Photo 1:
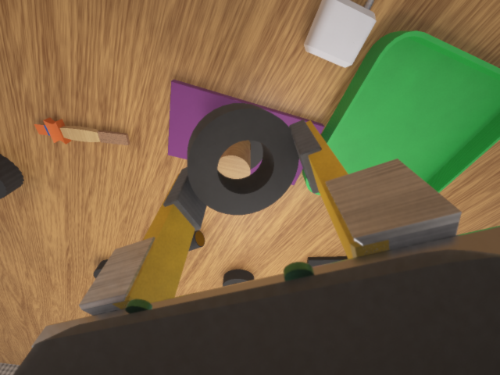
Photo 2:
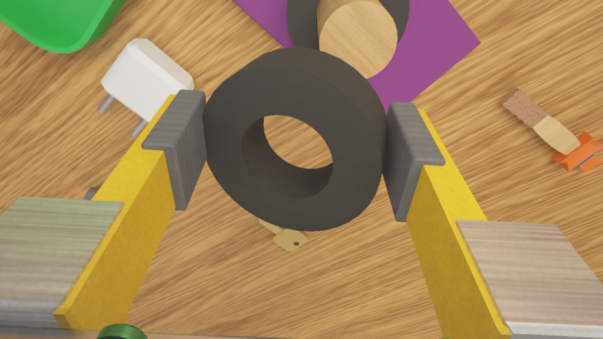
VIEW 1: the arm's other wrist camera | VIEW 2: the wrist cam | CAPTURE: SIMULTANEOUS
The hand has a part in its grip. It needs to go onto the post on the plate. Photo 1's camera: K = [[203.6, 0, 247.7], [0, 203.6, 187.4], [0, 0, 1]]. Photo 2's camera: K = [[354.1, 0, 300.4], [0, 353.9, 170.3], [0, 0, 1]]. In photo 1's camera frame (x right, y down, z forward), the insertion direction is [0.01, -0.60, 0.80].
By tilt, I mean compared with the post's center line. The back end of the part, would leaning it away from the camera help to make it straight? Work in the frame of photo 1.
Yes

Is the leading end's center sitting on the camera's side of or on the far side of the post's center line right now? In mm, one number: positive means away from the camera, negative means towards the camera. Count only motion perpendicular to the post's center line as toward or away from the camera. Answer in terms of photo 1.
-25

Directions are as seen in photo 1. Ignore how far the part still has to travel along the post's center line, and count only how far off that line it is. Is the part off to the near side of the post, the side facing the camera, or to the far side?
near
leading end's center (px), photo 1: [238, 156]
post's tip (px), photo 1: [231, 172]
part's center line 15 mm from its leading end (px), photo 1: [246, 168]
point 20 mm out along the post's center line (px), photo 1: [229, 190]
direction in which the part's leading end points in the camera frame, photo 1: [-0.26, -0.49, 0.84]
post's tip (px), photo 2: [358, 43]
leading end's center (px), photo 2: [303, 132]
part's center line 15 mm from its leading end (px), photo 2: [286, 158]
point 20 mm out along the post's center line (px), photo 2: [366, 65]
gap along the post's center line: 24 mm
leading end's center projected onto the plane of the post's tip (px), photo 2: [304, 98]
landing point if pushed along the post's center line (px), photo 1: [240, 136]

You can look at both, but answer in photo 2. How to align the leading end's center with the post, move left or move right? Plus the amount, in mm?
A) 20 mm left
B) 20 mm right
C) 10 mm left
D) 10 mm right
B
